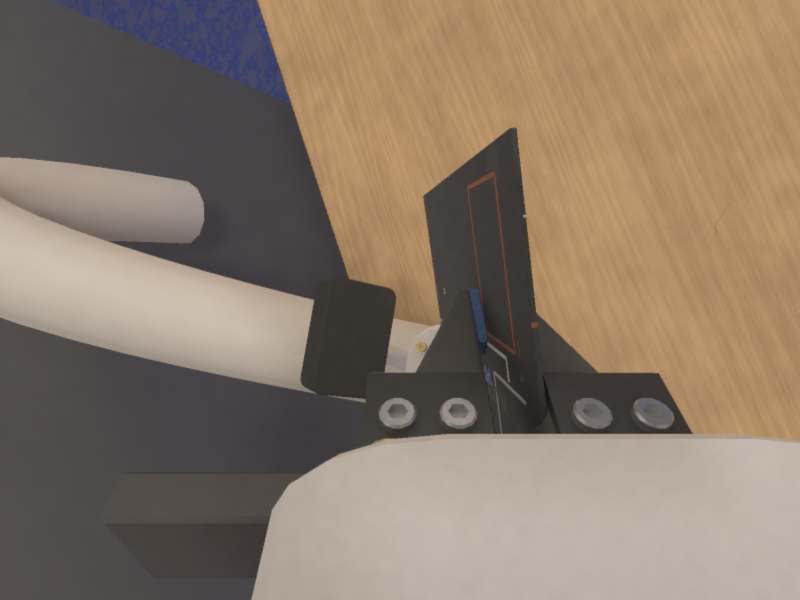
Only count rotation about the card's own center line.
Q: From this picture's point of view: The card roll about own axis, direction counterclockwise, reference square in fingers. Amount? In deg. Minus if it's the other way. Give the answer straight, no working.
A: +8.5
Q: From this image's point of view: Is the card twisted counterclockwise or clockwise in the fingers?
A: counterclockwise
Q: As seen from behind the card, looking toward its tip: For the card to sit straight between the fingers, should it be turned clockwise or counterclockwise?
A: clockwise
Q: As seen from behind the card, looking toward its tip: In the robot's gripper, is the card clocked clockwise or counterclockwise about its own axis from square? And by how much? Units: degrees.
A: counterclockwise, 8.5 degrees
